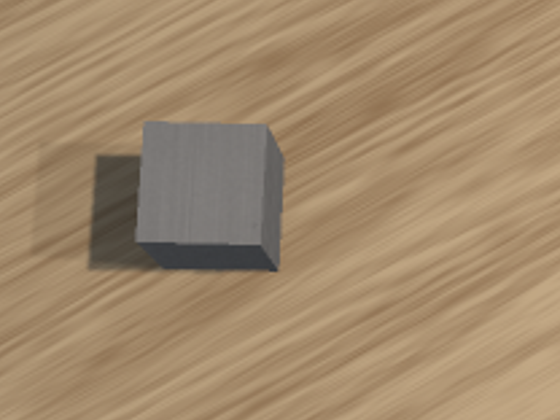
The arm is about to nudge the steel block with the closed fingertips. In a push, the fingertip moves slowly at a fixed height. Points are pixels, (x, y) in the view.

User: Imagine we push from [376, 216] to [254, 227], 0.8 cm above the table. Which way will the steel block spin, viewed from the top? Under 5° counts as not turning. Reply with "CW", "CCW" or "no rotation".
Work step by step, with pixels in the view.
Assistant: In the view, it goes mostly left.
The center of mass is at [213, 198].
The push's line passes below the center of mass.
Pushing left, below the center of mass, turns it clockwise.
Answer: CW
